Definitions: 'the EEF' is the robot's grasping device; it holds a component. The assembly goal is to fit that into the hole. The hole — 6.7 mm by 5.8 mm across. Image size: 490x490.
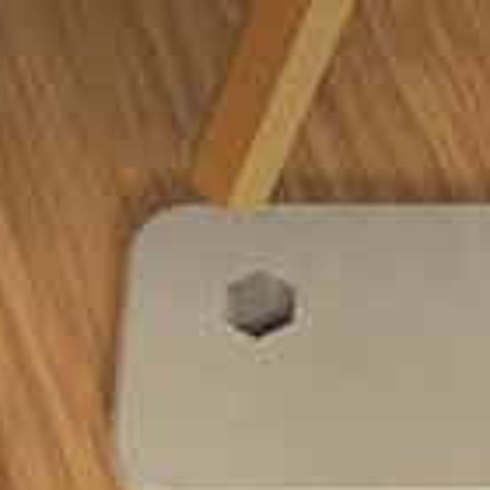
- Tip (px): x=226, y=181
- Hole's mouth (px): x=259, y=304
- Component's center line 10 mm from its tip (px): x=267, y=79
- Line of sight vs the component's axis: 45.6 degrees

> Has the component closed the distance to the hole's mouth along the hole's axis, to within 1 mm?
No
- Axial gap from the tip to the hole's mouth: 11.3 mm
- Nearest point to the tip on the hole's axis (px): x=224, y=197
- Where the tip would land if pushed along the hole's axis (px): x=261, y=289

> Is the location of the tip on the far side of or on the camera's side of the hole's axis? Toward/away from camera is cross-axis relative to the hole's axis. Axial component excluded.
Far side

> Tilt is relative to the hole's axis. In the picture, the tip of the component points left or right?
left

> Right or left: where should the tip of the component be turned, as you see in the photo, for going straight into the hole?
right
